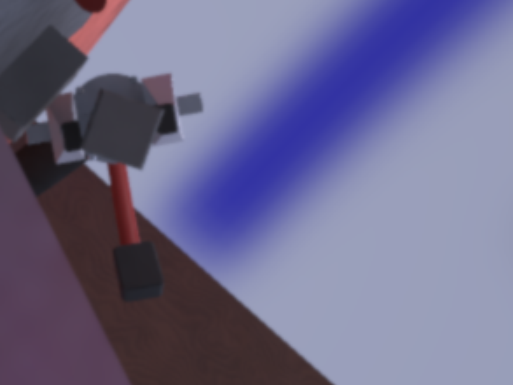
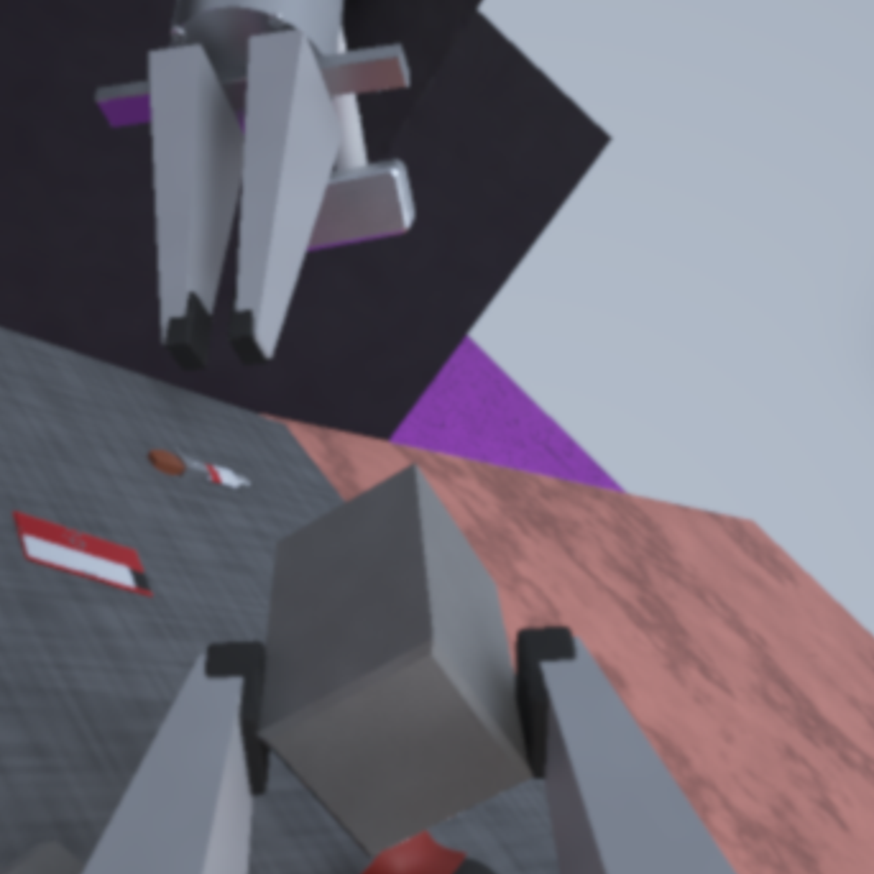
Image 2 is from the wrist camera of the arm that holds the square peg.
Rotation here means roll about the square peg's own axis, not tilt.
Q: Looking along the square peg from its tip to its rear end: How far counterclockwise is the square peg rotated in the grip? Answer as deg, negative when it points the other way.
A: -30
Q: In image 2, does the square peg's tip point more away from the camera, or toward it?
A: away
